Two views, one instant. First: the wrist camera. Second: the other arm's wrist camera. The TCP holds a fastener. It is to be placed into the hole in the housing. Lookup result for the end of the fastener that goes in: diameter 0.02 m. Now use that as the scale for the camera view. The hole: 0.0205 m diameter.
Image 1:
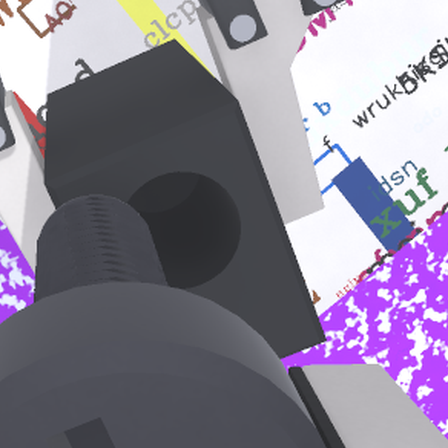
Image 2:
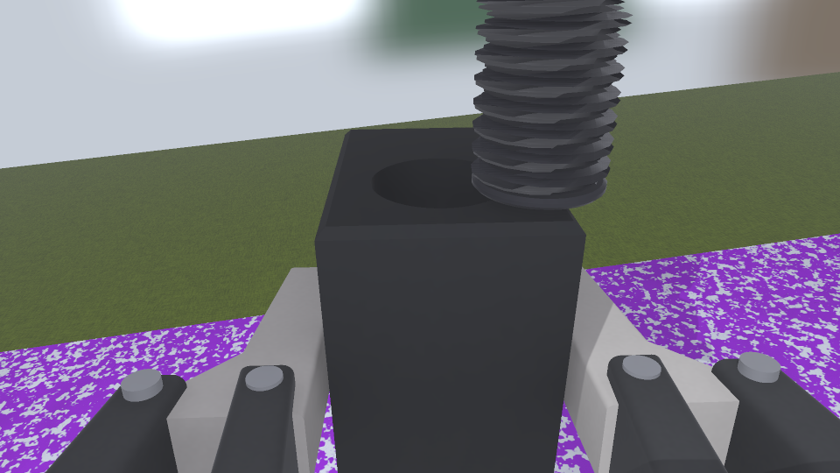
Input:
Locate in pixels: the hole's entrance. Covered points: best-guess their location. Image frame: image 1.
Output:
[179, 231]

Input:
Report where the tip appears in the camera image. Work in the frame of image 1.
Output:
[94, 249]

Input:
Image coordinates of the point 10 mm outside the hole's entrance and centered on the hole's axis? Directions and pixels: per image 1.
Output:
[187, 250]

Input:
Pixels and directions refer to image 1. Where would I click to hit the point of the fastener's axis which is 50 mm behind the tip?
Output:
[110, 378]

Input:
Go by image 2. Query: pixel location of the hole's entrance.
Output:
[438, 180]

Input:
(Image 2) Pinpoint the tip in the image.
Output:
[537, 184]

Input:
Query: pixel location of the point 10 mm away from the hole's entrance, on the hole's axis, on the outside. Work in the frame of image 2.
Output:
[439, 114]

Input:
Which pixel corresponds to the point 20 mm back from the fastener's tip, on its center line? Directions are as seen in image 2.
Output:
[549, 41]

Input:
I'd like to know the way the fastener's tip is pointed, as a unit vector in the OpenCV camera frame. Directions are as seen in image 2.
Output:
[0.01, 0.90, 0.44]

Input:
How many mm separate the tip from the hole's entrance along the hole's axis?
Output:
0 mm

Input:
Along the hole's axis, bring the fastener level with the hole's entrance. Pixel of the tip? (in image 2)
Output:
[537, 185]

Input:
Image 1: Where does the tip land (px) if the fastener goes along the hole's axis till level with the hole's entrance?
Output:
[94, 249]

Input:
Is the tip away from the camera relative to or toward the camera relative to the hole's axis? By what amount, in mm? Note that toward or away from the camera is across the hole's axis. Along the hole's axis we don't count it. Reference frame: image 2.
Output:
toward, 1 mm

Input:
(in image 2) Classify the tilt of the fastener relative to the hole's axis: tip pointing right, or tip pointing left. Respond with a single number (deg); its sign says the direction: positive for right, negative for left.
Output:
0
